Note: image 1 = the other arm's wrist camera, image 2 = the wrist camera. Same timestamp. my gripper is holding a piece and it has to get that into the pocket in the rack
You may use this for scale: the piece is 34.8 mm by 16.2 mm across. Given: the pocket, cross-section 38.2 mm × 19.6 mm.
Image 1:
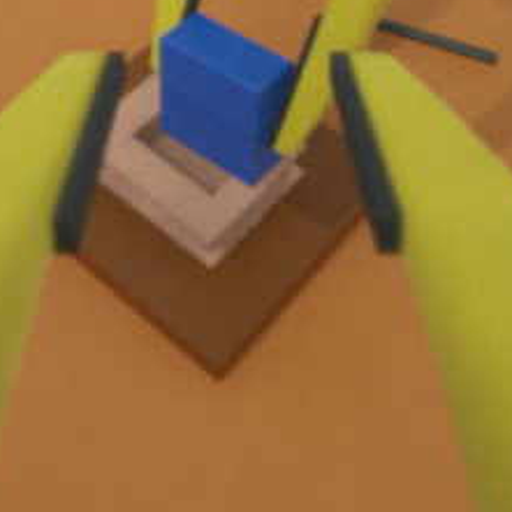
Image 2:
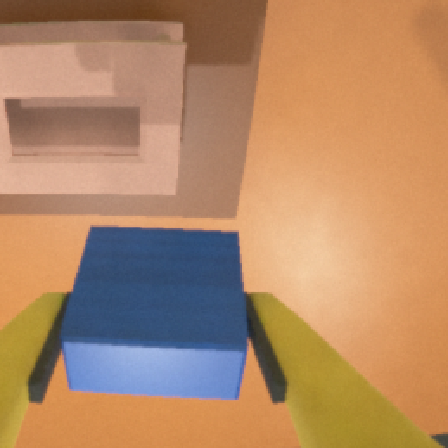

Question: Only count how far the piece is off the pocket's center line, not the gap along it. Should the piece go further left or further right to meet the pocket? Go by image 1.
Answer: left
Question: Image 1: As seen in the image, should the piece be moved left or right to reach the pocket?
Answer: Left
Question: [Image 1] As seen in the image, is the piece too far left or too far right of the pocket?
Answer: Too far right
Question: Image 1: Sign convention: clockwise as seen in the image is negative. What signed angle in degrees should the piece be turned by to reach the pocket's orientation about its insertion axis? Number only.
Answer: -2
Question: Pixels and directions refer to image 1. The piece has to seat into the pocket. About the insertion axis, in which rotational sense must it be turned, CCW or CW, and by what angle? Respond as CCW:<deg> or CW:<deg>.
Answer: CW:2
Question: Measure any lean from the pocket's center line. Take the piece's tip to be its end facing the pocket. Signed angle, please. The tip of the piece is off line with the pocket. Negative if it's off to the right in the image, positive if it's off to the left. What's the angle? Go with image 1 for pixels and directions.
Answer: 2°
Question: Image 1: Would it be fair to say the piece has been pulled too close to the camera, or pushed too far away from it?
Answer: pulled
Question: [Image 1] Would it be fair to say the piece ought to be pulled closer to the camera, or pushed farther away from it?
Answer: pushed
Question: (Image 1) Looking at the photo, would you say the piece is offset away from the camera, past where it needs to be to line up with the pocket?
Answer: No
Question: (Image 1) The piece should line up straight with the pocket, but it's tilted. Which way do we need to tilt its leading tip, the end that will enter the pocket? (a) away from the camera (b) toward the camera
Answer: a
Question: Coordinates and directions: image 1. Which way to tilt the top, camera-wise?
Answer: Toward the camera.
